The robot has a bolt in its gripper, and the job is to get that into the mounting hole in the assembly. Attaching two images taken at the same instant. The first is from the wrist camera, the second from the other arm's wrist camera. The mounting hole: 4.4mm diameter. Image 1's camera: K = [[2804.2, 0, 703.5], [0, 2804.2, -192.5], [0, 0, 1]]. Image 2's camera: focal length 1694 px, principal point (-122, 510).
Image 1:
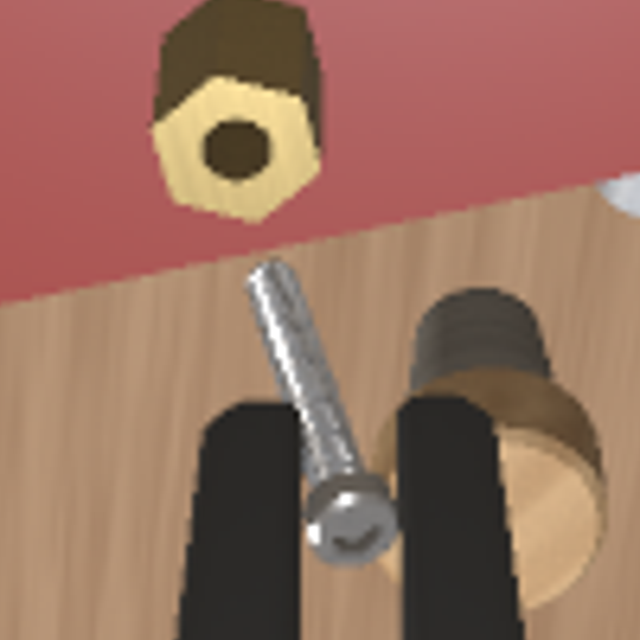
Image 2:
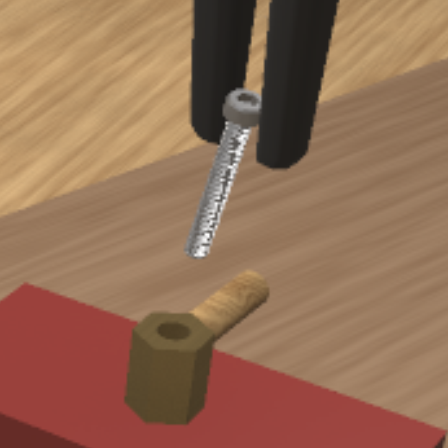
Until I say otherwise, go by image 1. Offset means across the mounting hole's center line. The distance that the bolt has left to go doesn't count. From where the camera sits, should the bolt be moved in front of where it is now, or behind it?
in front
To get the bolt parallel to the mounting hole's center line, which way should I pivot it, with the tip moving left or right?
Right
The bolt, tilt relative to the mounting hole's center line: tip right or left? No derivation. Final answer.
Left
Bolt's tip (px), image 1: (271, 280)
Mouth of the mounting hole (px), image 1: (236, 150)
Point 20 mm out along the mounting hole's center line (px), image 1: (223, 345)
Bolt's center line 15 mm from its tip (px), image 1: (326, 444)
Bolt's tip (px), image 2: (195, 252)
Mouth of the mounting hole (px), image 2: (173, 331)
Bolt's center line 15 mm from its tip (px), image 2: (229, 151)
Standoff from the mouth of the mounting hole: 12.7 mm
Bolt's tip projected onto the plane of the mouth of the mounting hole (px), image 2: (183, 340)
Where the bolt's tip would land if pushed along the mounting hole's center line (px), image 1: (276, 161)
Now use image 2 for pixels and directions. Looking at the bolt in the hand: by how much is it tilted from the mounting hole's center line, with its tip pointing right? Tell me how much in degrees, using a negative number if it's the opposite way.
-9
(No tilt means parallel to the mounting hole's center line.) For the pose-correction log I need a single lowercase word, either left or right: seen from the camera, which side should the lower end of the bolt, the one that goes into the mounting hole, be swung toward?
right
